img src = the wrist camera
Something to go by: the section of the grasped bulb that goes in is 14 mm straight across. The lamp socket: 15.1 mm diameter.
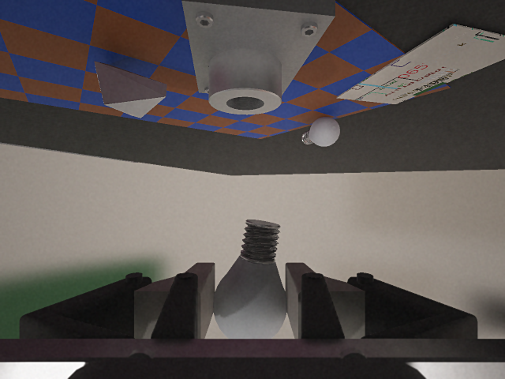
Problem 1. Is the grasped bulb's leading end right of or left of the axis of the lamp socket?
right
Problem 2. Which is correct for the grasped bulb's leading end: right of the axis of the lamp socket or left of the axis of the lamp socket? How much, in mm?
right, 7.0 mm
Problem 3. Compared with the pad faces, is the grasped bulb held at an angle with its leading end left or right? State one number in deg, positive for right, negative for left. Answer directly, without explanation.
9
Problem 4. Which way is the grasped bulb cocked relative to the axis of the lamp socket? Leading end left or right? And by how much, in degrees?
right, 9°
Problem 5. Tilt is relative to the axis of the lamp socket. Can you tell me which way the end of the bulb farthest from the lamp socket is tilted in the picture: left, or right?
Left
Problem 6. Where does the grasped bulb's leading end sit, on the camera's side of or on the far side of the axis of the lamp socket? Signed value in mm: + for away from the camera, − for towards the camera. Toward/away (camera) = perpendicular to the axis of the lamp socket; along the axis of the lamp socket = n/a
-3.8
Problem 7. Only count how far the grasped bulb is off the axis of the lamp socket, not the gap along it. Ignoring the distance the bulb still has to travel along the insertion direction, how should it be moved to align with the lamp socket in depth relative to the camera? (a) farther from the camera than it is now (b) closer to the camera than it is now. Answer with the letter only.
a
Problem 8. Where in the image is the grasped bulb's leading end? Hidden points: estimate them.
(263, 222)
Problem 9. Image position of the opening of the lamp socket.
(245, 103)
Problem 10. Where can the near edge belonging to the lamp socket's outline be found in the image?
(244, 96)
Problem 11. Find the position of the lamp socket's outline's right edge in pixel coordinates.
(264, 103)
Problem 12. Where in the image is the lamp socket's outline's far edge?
(245, 110)
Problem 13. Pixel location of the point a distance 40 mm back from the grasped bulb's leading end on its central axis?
(246, 326)
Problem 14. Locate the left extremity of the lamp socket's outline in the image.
(226, 103)
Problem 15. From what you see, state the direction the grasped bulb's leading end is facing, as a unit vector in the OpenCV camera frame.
[0.16, -0.99, 0.01]
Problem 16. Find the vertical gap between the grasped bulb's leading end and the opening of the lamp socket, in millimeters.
46.6 mm
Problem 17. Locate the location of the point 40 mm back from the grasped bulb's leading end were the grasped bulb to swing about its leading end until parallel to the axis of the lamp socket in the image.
(263, 328)
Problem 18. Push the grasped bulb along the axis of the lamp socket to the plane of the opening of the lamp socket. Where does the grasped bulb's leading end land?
(263, 100)
